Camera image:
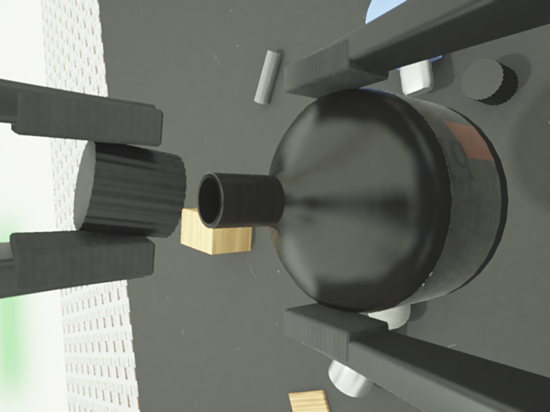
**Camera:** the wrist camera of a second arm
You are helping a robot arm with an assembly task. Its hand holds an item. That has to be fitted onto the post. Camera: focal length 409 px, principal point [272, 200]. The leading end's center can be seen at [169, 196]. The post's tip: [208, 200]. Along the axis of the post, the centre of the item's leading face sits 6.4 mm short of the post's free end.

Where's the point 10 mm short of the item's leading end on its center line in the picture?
[123, 189]

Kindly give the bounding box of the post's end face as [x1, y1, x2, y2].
[196, 172, 222, 229]

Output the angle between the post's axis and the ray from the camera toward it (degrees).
63

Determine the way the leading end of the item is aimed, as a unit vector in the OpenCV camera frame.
[0.81, 0.13, 0.56]

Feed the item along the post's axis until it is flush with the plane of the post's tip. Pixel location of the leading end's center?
[195, 196]

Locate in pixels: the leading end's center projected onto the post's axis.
[181, 200]

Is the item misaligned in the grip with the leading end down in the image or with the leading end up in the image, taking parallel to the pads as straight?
down

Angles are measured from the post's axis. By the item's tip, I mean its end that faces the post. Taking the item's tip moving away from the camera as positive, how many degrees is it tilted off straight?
-2°

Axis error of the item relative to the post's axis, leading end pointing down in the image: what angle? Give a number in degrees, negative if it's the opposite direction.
8

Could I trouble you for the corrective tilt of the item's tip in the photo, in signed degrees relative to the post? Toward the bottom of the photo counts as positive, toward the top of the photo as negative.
-8°

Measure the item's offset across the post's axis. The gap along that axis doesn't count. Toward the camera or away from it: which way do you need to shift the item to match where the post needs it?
Toward

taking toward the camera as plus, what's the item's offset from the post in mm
-6.6 mm
